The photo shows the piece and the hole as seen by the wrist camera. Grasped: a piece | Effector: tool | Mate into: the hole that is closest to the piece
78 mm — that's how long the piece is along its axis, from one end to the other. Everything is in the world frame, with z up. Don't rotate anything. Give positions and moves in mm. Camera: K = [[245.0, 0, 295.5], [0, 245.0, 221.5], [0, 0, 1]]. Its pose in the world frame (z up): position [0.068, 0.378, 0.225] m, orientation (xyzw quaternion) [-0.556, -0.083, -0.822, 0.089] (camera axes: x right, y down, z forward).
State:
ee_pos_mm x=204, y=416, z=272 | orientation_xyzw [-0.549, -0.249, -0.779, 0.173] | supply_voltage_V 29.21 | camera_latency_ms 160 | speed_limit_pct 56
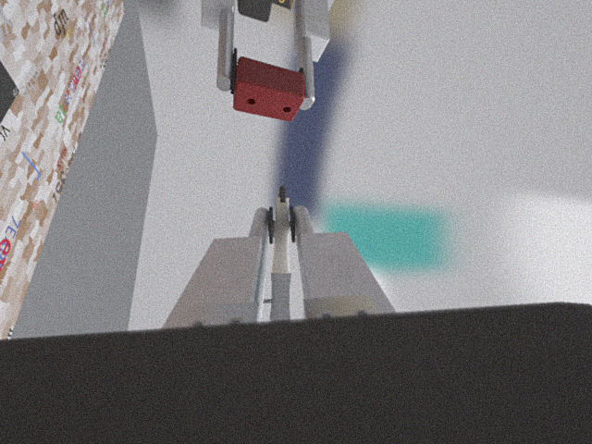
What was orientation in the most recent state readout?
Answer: [-0.549, -0.249, -0.779, 0.173]

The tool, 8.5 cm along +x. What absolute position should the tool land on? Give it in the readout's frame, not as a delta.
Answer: x=289, y=416, z=272

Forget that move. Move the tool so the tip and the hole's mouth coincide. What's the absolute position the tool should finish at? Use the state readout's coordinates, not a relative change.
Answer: x=202, y=469, z=277
